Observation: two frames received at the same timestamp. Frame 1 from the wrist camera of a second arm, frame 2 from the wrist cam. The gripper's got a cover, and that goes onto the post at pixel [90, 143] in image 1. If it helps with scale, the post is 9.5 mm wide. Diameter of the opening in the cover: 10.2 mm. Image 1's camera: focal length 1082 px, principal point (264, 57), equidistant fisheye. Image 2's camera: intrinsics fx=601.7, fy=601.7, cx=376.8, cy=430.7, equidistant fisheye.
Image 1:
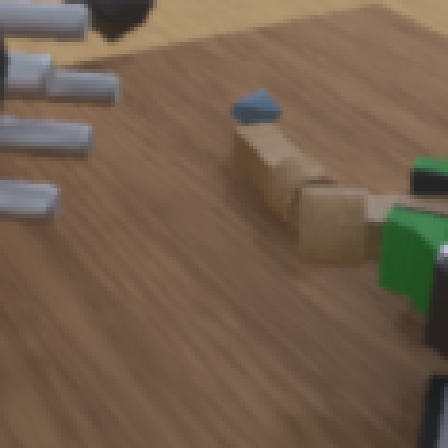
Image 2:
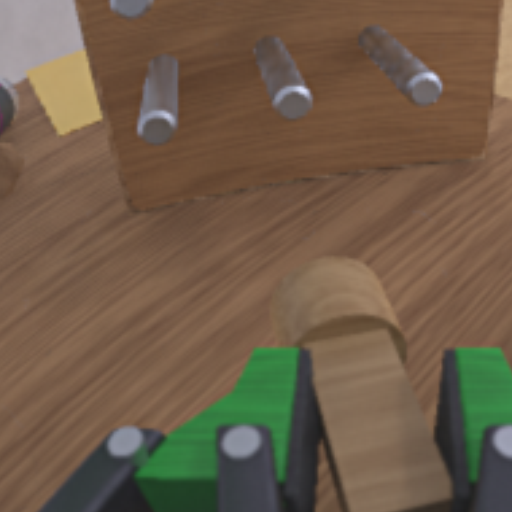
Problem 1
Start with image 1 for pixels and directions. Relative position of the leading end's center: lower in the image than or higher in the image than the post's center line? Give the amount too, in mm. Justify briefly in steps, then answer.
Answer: Leading end at (300, 225), post at (90, 143)
Gap along the axis ≈ 55.5 mm
Pushed straight on, it lands at (88, 206)
Its miss has a component of 62.9 px toward the bottom of the picture
Scale that way ≈ 3.85 px/mm
Offset = 62.9 / 3.85 = 16.3 mm
Answer: Lower, 16.3 mm
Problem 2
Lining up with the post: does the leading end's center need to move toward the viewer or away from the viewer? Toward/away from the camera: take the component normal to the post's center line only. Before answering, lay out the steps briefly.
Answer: Image 1: leading end at (300, 225), post at (90, 143)
Image 2: leading end at (326, 303), post at (293, 105)
Let g be the gap along the axis, d the offset away from image 1's camera, and s the offset downward in image 1
s ≈ 16.3 mm
In image 1 it looks 55.0 mm out along the axis: 0.97 g + 0.22 d - 0.01 s = 55.0
In image 2 it looks -8.9 mm across the axis (right is positive): 0.69 d - 0.73 s = -8.9
Solving: g = 55.9 mm, d = 4.3 mm
Answer: Toward
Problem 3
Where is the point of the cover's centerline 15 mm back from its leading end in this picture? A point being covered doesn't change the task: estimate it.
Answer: (359, 227)
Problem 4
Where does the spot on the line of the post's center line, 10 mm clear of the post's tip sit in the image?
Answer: (127, 146)
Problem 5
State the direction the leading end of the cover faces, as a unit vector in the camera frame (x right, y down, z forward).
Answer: [-1.00, -0.04, 0.08]
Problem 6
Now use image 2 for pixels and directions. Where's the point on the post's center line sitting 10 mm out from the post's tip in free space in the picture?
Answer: (300, 120)
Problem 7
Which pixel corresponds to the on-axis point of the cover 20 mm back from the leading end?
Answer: (352, 380)
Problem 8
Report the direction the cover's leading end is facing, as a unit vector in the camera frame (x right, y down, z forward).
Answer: [-0.26, -0.75, 0.60]
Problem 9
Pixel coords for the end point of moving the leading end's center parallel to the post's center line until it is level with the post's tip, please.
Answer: (282, 166)
